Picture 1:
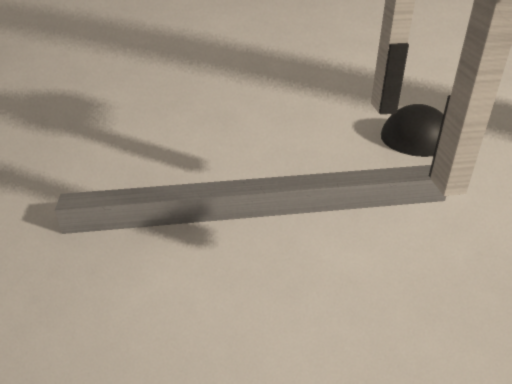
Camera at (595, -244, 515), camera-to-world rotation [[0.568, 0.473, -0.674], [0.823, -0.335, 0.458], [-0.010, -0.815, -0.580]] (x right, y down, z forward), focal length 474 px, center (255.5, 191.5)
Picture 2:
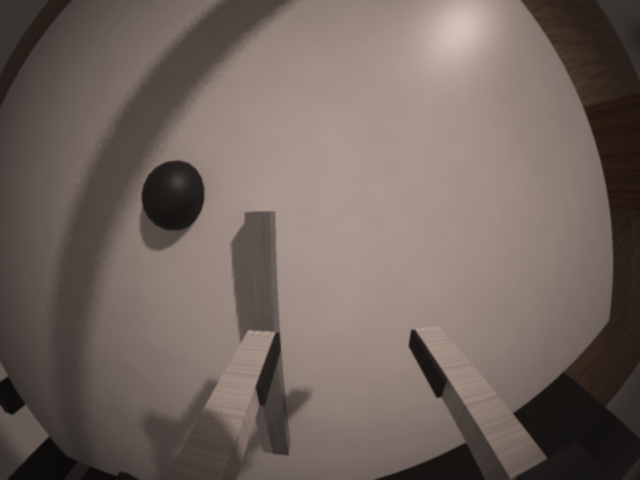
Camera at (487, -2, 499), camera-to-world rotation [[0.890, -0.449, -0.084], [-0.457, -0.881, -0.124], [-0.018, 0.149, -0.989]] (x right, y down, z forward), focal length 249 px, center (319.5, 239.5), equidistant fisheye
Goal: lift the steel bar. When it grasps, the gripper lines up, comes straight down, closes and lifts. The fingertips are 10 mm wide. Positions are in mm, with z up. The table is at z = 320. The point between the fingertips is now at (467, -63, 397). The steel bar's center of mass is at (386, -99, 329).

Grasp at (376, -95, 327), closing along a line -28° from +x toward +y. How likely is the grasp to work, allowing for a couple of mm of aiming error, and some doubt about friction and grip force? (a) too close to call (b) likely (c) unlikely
b
